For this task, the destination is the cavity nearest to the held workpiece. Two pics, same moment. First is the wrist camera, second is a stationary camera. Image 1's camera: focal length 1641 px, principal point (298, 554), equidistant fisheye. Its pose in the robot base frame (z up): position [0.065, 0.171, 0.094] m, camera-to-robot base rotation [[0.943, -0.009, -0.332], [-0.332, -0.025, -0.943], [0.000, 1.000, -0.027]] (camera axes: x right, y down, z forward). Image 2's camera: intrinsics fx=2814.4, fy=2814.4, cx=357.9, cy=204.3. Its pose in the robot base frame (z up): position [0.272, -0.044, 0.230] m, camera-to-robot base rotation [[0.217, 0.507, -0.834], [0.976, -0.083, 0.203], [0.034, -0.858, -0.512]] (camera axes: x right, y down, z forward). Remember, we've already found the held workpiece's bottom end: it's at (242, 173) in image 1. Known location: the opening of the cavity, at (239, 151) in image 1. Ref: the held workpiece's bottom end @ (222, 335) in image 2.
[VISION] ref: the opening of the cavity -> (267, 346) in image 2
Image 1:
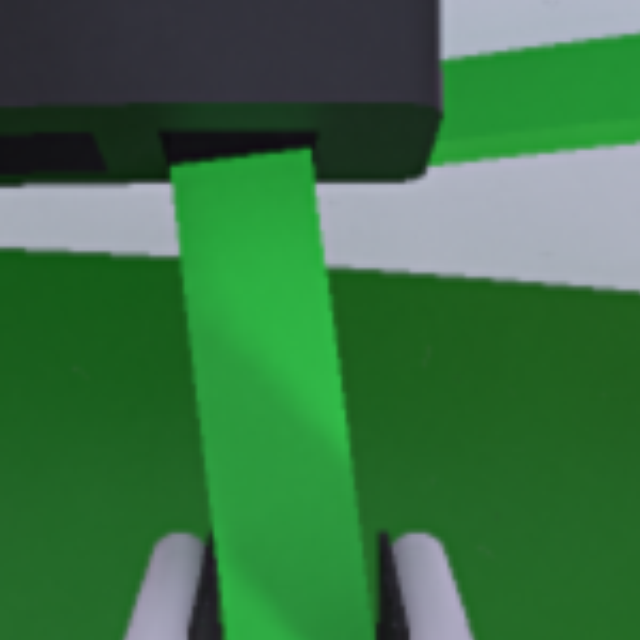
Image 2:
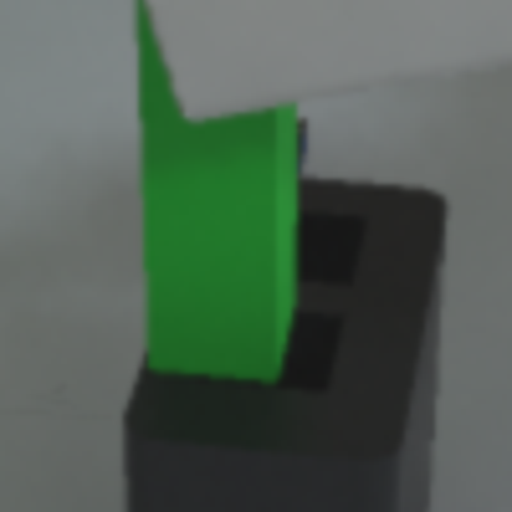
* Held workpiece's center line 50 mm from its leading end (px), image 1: (298, 624)
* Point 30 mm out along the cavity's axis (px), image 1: (238, 427)
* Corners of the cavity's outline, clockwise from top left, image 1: (157, 130), (317, 129), (315, 170), (169, 171)
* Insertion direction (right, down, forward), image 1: [0.00, -1.00, 0.03]
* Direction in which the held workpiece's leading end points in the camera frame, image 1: [-0.12, -0.99, 0.03]
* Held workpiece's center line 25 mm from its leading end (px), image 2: (220, 165)
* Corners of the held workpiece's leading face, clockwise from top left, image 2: (170, 288), (294, 300), (276, 383), (147, 371)
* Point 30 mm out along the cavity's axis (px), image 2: (271, 124)
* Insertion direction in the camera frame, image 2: [-0.03, 0.86, 0.51]
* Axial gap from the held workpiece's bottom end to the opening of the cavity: 1 mm
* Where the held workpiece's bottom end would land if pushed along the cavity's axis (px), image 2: (222, 342)
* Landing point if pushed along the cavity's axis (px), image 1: (242, 164)
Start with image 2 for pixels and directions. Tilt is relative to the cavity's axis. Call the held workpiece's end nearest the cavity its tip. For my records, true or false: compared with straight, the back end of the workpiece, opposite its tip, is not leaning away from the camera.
True
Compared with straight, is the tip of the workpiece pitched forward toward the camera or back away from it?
The tip is pitched back away from the camera.
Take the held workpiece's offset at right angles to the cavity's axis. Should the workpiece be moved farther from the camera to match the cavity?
No
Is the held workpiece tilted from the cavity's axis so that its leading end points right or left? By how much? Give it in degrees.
Right, 1°
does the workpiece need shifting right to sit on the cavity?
yes
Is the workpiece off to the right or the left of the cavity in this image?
The left
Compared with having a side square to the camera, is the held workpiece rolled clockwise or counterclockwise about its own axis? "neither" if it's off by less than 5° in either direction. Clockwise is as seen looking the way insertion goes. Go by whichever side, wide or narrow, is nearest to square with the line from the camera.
Clockwise
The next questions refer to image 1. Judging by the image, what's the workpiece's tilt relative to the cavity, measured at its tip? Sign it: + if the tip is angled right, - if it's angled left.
-7°
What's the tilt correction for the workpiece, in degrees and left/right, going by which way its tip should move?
7° right
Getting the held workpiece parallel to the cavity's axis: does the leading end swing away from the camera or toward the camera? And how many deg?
0°
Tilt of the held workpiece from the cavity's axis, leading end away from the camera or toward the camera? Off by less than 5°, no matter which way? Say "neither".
neither
